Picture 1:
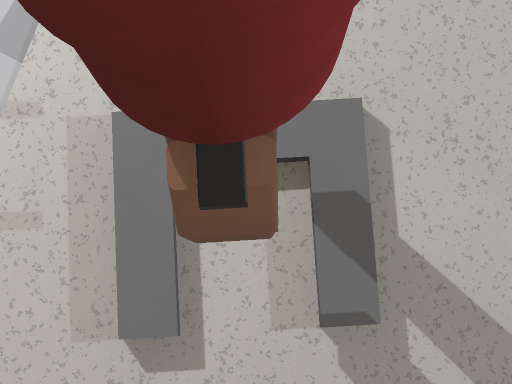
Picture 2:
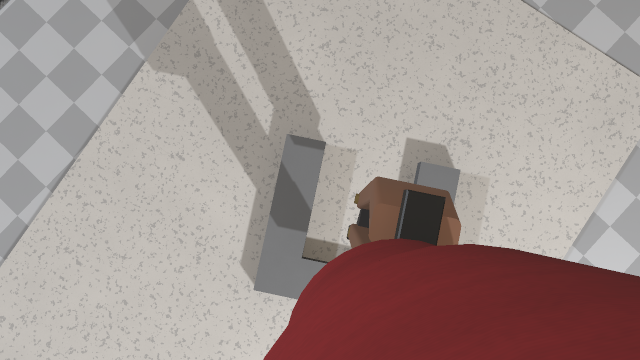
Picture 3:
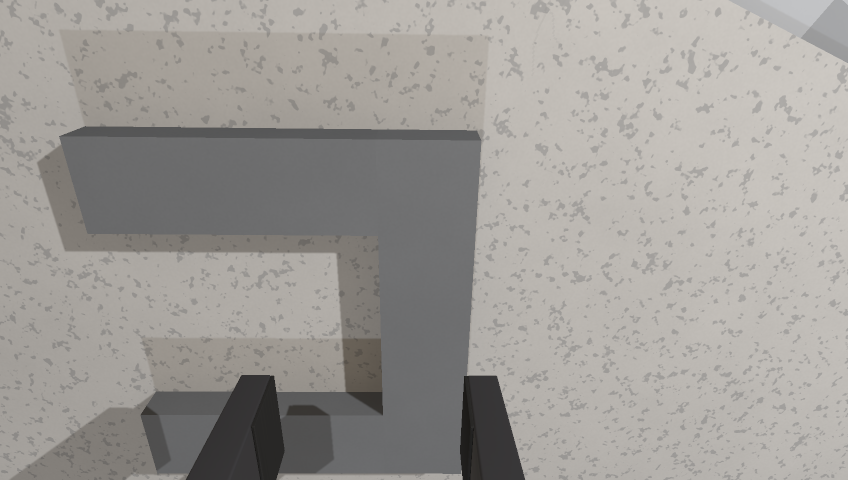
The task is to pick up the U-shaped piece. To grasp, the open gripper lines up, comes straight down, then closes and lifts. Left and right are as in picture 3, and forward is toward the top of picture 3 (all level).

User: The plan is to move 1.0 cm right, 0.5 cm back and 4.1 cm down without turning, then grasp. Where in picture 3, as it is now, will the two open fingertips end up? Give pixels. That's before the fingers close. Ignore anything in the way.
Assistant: (349, 326) and (485, 326)

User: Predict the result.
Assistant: It's held firmly, and lifts cleanly.
